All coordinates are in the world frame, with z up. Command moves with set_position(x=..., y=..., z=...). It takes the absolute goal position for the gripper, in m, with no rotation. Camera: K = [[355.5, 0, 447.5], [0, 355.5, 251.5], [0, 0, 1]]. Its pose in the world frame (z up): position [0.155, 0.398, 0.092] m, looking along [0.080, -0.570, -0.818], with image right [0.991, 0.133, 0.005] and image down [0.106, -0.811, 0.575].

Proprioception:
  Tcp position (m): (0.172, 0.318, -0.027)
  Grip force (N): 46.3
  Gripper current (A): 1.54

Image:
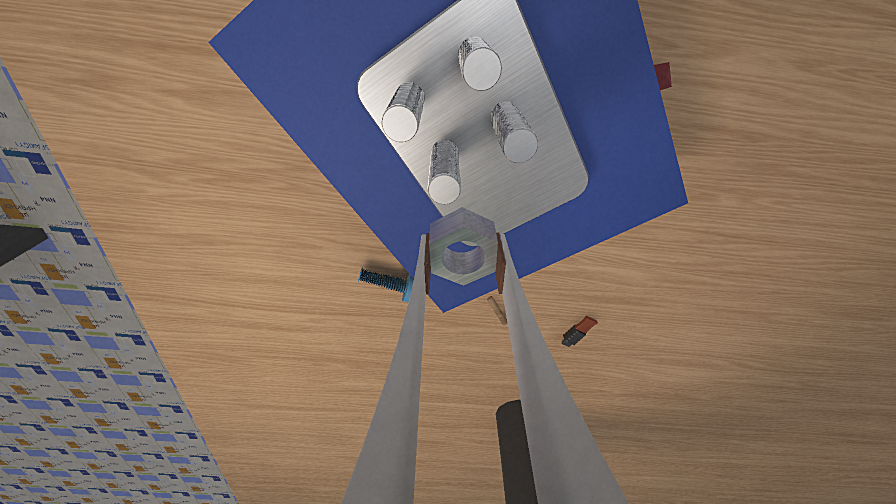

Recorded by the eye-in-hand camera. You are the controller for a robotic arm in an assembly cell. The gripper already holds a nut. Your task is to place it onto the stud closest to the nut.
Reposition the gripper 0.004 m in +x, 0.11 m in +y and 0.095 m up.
set_position(x=0.176, y=0.428, z=0.068)
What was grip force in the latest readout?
46.3 N
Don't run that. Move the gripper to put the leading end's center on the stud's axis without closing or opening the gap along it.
set_position(x=0.164, y=0.325, z=-0.027)
